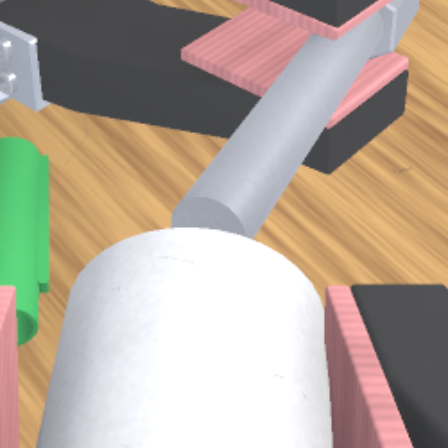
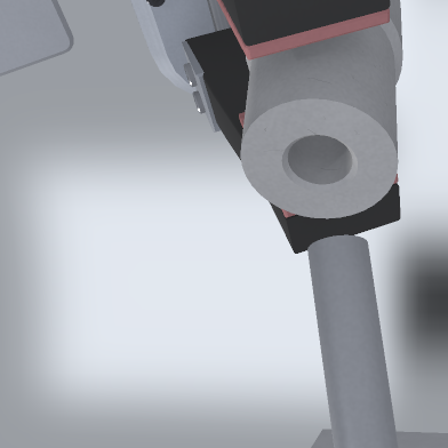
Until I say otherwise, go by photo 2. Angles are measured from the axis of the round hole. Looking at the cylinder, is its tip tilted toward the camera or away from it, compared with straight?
toward

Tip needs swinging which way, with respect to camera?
Away from the camera.

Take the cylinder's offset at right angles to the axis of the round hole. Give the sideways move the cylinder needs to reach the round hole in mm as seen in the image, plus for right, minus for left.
-3.3 mm

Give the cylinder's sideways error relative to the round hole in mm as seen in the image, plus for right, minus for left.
+3.3 mm

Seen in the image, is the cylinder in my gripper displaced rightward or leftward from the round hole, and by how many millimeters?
Rightward, 3.3 mm

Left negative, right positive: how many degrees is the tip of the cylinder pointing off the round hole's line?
-9°

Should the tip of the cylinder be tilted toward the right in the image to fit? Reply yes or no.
yes
